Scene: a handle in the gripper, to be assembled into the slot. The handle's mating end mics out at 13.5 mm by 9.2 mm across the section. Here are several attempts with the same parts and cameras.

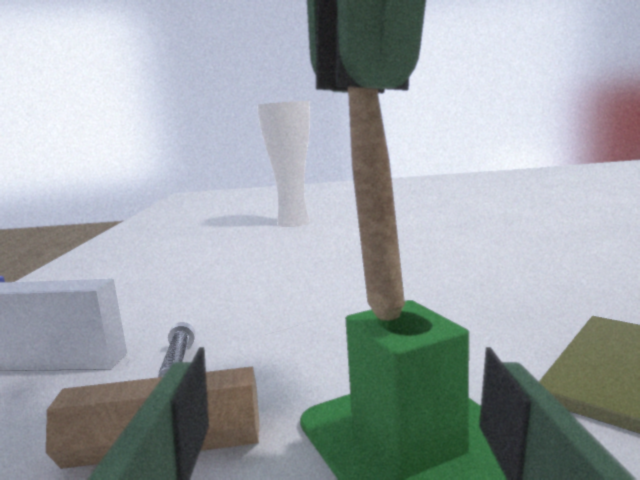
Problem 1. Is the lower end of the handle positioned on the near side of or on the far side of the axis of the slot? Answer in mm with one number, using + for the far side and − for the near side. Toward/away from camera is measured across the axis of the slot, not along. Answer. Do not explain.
-2.9
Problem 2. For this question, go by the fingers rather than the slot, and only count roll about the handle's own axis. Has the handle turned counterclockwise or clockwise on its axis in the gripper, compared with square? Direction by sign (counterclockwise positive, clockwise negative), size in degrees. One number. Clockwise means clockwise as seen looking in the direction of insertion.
-10
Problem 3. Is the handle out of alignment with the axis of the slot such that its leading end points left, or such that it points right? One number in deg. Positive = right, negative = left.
4

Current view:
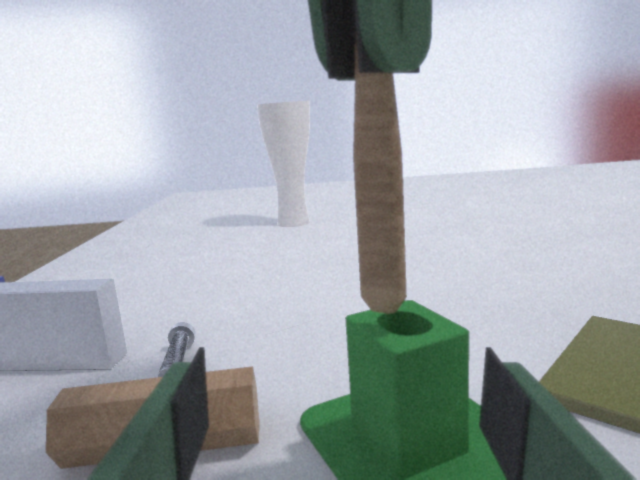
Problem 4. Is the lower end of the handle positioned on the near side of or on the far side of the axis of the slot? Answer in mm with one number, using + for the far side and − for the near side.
-3.2
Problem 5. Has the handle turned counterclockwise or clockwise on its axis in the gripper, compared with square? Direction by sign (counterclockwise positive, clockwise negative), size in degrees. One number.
20
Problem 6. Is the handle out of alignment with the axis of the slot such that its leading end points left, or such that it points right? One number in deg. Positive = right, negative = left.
0

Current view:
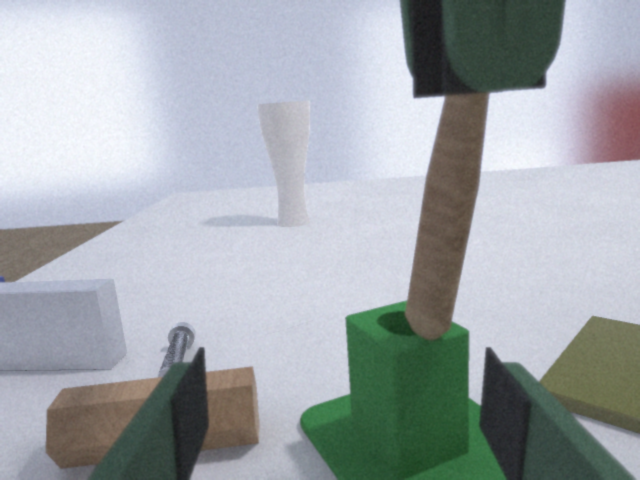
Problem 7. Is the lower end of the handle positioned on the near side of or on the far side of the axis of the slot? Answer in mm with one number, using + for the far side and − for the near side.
-8.2
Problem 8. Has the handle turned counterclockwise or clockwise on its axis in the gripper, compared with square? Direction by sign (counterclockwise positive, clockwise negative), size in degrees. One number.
26
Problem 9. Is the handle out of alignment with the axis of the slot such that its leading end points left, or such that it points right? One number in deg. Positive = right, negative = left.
-9

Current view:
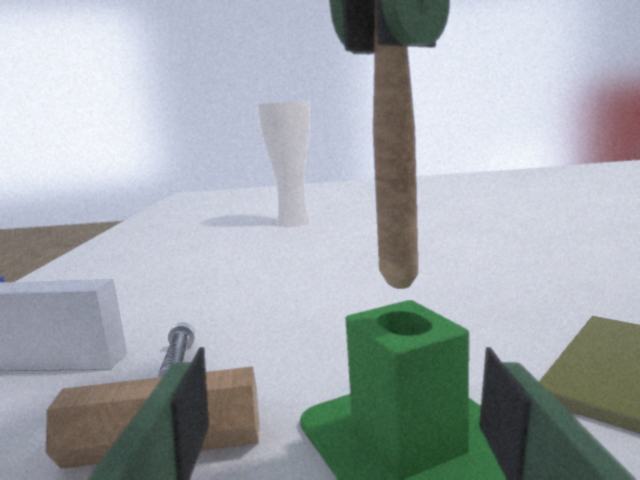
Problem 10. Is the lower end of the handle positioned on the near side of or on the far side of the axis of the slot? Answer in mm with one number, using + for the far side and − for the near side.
0.3
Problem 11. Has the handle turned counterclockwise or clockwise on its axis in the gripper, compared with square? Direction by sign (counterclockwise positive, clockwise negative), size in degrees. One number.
-21
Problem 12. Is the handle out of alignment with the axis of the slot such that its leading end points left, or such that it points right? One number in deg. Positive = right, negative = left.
0

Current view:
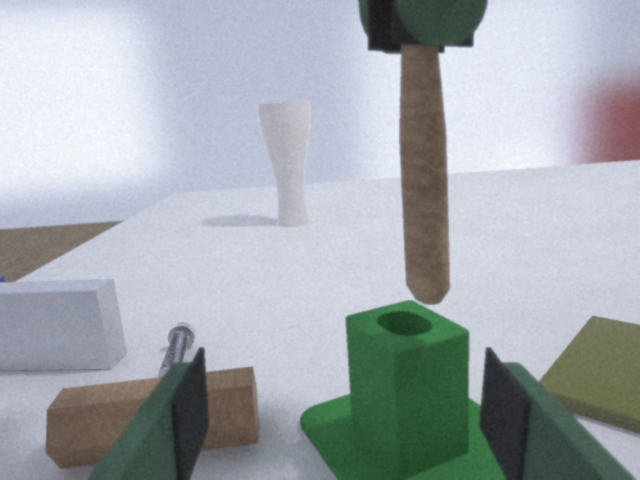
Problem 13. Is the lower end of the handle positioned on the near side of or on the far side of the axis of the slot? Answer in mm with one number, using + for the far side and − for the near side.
-9.0
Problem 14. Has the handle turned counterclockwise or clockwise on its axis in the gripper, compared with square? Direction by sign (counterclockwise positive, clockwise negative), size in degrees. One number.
0
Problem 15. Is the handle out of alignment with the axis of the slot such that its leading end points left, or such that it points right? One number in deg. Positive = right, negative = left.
1

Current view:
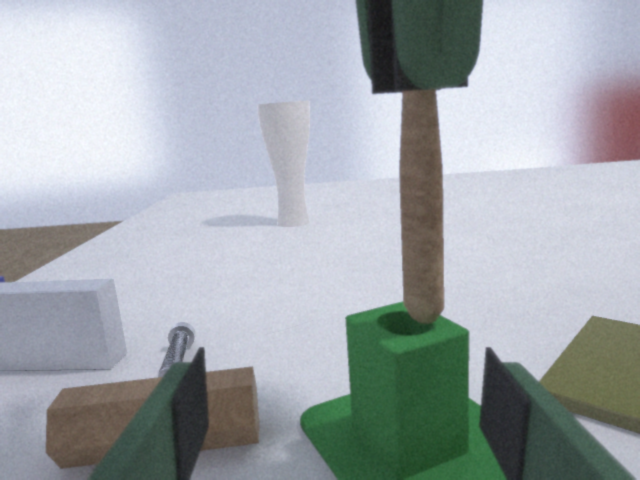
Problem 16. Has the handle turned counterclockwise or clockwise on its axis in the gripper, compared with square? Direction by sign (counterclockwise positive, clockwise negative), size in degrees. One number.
0
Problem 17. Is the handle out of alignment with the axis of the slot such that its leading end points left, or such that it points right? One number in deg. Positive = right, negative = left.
0

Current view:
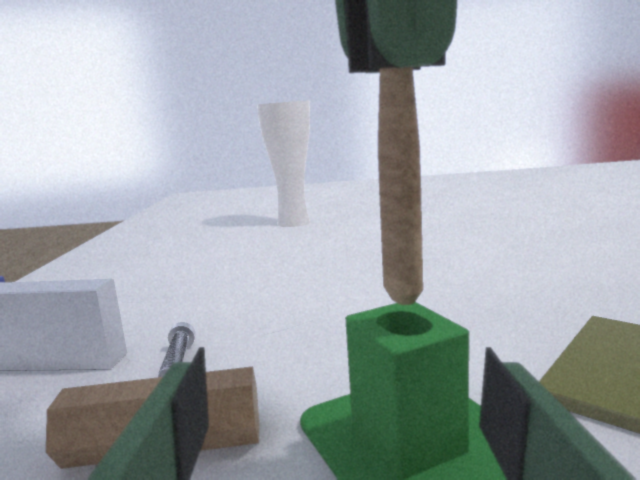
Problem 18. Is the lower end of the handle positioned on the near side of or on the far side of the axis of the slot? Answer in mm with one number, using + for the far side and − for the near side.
0.0
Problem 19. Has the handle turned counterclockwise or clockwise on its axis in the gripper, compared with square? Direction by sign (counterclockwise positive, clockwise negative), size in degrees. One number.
0
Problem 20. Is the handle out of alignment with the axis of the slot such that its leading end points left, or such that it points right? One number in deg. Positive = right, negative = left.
0

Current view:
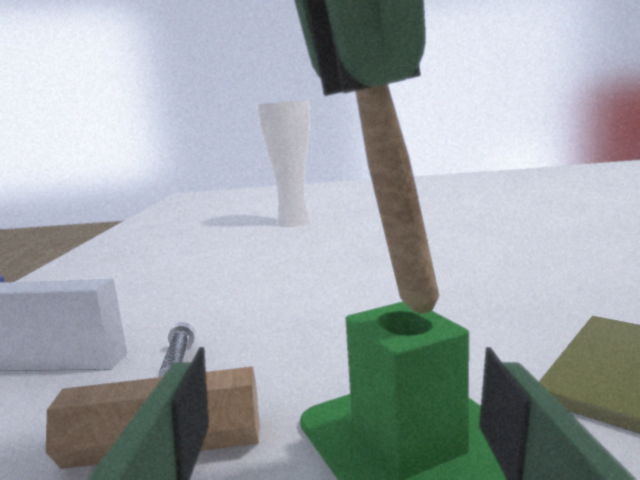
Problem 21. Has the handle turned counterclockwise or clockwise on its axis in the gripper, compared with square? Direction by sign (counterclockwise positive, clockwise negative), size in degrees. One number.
0
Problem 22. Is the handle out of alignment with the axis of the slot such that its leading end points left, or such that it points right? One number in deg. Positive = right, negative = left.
10
